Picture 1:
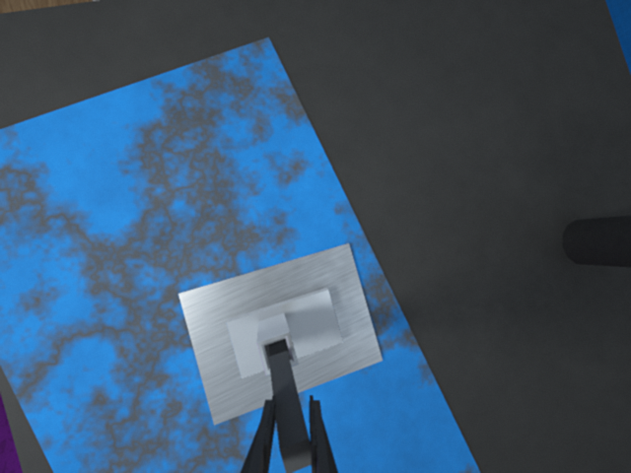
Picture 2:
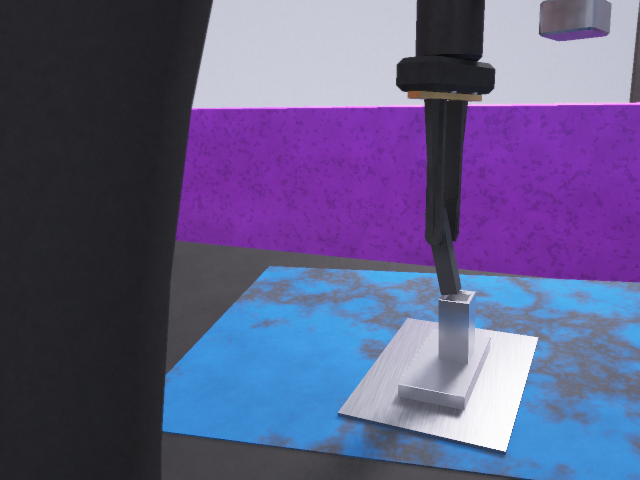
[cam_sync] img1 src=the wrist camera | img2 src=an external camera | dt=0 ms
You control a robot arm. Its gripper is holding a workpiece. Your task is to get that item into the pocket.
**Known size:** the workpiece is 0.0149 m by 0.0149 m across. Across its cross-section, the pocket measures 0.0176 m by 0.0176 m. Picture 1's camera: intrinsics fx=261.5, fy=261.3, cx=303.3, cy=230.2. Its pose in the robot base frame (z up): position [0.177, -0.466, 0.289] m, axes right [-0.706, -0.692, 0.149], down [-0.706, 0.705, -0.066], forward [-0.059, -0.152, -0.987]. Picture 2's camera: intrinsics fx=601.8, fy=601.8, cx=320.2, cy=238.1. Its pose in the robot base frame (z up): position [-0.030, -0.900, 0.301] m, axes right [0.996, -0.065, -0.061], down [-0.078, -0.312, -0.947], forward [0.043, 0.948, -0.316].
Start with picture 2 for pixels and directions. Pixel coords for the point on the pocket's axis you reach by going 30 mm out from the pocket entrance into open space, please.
(457, 264)

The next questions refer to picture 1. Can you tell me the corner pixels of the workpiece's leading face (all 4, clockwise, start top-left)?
(268, 356), (287, 350), (291, 367), (273, 373)

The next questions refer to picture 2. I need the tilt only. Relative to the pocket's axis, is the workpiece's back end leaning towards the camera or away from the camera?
Away

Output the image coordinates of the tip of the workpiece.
(451, 291)

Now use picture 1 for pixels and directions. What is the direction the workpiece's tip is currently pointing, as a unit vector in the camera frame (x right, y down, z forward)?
[-0.20, -0.12, 0.97]

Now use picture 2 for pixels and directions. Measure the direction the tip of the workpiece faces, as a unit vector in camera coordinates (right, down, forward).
[0.23, 0.95, 0.23]

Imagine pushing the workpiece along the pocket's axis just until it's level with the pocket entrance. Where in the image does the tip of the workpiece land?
(451, 294)

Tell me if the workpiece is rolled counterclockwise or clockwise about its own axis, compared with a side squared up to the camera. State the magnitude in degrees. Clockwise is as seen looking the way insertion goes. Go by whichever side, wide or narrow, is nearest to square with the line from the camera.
Can't tell exactly from this view: somewhere between 38° clockwise and 10° clockwise. I'd look again from closer, or from another side.

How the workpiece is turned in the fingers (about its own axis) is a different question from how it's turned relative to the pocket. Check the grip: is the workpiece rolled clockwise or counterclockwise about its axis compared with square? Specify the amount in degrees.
Counterclockwise, 14°

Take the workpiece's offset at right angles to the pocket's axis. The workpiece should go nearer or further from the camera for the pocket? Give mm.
Nearer, 1.3 mm.

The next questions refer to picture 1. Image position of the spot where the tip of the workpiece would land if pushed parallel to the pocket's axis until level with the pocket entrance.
(279, 360)

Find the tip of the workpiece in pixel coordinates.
(280, 362)

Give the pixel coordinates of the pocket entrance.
(277, 353)

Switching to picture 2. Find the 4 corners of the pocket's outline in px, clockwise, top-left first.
(450, 290), (469, 292), (465, 300), (445, 298)

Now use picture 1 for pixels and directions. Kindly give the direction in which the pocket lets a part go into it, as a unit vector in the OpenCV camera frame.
[-0.15, 0.07, 0.99]

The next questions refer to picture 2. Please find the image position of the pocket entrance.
(457, 295)

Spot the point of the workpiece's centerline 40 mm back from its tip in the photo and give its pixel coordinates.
(442, 249)

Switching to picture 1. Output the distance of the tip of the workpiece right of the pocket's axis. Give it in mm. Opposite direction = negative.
0.8
